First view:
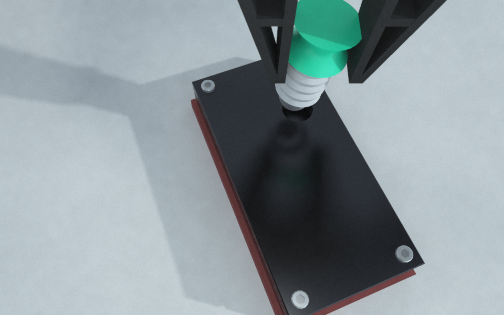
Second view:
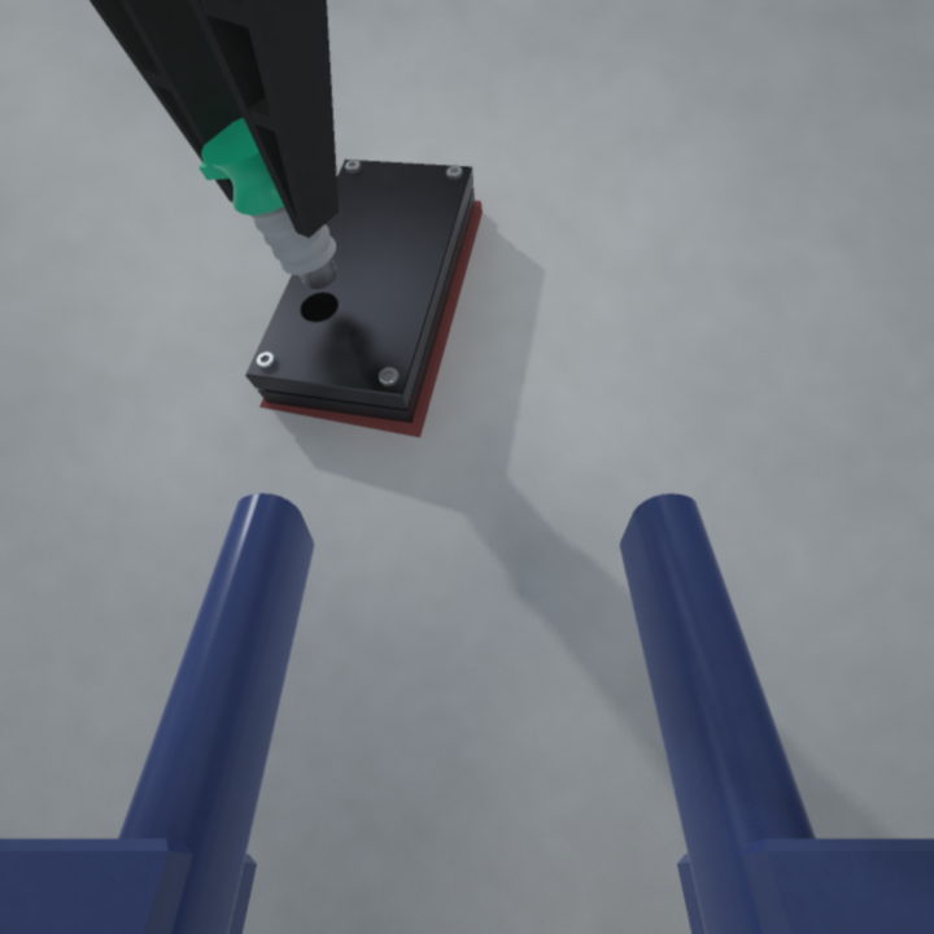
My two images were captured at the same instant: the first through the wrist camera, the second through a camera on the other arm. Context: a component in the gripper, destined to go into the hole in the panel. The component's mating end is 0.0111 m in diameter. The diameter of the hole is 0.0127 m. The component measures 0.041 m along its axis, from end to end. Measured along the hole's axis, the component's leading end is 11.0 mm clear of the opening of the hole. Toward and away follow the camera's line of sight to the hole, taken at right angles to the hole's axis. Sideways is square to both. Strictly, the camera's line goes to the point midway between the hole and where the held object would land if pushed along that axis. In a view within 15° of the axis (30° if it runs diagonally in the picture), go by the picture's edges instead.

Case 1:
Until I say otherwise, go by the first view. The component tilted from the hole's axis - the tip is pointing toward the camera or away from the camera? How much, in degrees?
toward, 2°

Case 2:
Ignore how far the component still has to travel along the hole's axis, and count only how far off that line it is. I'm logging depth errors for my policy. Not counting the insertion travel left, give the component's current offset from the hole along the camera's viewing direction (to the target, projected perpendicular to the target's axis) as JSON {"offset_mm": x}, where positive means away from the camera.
{"offset_mm": -3.8}

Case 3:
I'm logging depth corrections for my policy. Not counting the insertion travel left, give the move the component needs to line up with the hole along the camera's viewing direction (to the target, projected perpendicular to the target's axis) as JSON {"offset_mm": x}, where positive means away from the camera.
{"offset_mm": 3.8}

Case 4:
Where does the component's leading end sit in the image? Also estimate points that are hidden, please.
[292, 100]

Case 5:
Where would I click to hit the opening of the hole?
[297, 108]

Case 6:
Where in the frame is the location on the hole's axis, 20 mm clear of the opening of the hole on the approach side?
[303, 78]

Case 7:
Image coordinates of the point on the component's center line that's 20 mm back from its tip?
[307, 67]

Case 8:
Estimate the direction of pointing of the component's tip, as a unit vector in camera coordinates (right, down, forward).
[-0.16, 0.42, 0.89]

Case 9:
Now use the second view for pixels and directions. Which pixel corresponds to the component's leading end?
[321, 278]

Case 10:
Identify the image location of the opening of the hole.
[319, 307]

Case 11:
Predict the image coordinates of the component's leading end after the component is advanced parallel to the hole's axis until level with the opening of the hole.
[333, 304]

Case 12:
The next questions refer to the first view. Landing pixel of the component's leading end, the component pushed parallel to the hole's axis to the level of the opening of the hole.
[289, 115]

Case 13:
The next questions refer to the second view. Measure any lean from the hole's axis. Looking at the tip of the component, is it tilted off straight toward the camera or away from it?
Toward

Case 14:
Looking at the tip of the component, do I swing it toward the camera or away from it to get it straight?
Away
